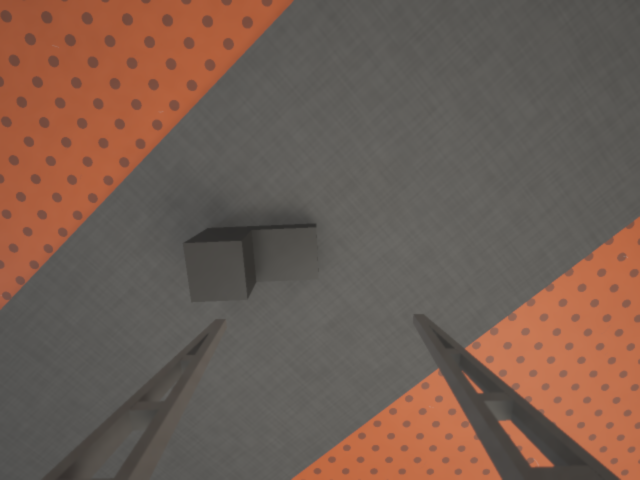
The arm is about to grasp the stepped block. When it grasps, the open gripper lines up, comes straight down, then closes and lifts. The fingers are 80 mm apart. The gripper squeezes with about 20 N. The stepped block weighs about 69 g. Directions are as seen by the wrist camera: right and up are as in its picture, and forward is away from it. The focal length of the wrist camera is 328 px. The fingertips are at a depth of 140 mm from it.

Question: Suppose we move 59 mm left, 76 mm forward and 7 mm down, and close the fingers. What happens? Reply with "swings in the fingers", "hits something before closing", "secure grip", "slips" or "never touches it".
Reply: never touches it

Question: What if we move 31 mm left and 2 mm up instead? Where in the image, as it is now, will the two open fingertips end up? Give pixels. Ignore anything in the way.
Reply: [154, 319] and [340, 314]

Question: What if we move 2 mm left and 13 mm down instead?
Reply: [222, 353] and [408, 348]

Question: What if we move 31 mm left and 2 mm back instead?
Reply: [150, 324] and [340, 319]

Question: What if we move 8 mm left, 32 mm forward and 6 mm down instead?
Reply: [229, 318] and [380, 314]
